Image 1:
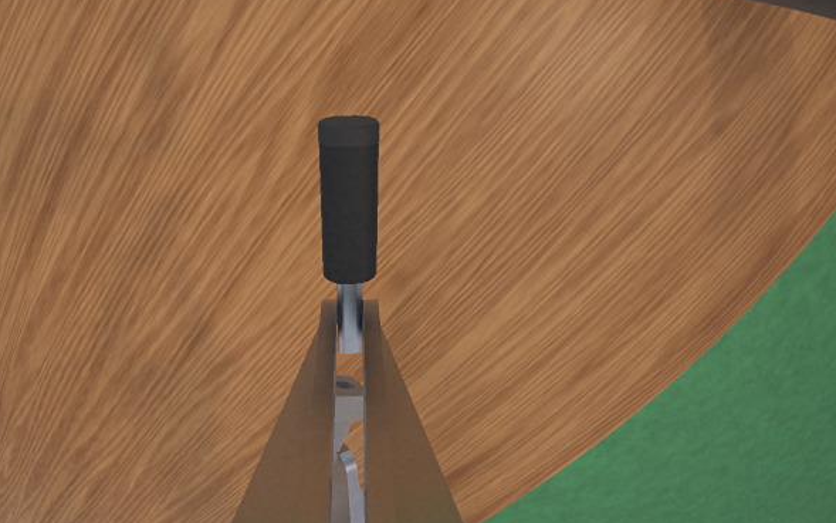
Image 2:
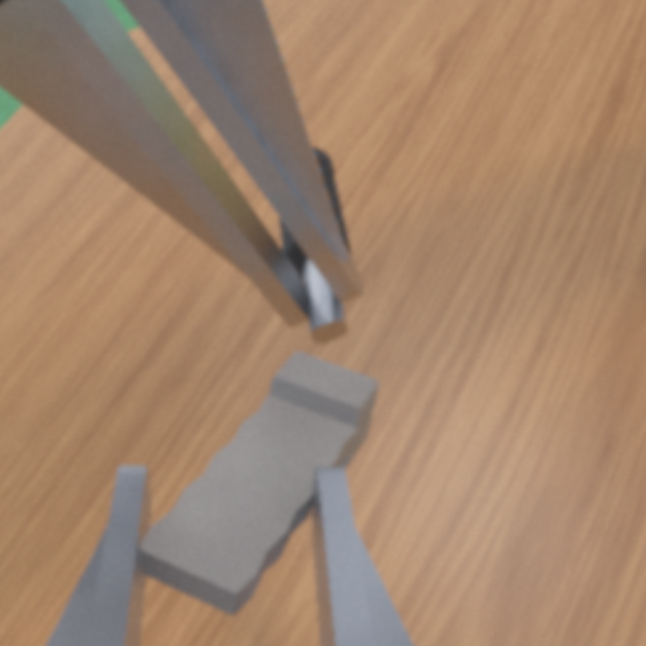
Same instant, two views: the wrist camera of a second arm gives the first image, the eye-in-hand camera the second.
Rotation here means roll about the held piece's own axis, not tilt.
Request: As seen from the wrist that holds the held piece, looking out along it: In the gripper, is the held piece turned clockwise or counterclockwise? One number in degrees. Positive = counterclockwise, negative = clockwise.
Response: -6
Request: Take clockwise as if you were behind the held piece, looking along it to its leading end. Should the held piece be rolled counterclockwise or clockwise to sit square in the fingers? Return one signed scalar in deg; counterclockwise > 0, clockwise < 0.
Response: +6
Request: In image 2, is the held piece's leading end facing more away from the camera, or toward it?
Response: Away
